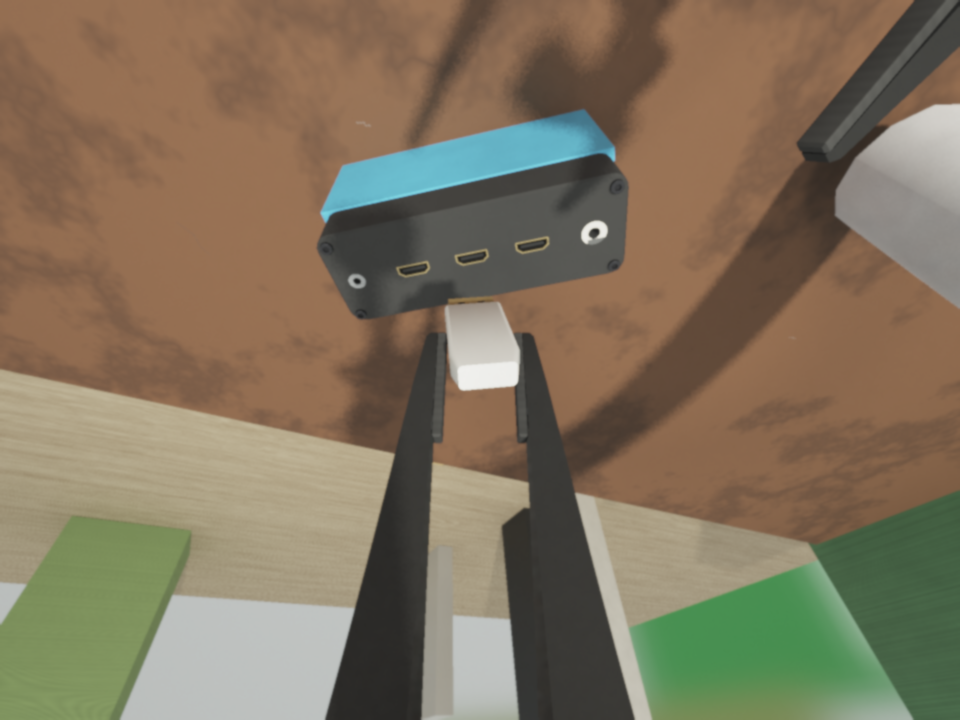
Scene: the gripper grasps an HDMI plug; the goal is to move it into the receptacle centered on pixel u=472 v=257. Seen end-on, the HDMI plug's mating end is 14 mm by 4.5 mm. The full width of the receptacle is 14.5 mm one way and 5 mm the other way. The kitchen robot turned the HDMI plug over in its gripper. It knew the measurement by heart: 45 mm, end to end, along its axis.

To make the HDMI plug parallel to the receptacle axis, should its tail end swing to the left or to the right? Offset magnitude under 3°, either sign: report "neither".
left

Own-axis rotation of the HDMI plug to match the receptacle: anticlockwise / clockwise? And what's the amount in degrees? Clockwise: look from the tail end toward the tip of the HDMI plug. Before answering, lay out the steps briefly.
Across its tip, its midline runs from (448, 305) to (491, 302)
Matched to the receptacle, that would run from (449, 309) to (491, 298)
So it's rolled about 11° clockwise
=> 11° anticlockwise

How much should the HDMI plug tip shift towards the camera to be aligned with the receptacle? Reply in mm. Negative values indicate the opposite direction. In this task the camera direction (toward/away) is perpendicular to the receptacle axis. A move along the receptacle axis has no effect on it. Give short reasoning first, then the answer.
Tip at (470, 304), receptacle at (472, 257)
Gap along the axis ≈ 68.5 mm
Pushed straight in, it lands at (464, 207)
Its miss has a component of 50.3 px nearer to the camera
Scale that way ≈ 2.0 px/mm
Offset = 50.3 / 2.0 = 25.2 mm
=> -25.2

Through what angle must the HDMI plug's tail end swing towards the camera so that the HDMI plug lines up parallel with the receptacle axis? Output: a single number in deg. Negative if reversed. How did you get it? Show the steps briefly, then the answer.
If it were straight, the HDMI plug would be seen about 38° from end-on
It's seen about 22° from end-on
Its tail end leans 38 - 22 = 16° nearer to the camera, so its tip points further from the camera
=> -16
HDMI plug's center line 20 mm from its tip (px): (476, 330)
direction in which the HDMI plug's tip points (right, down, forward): [-0.11, -0.49, 0.87]
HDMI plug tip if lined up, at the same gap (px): (479, 358)
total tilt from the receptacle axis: 16°
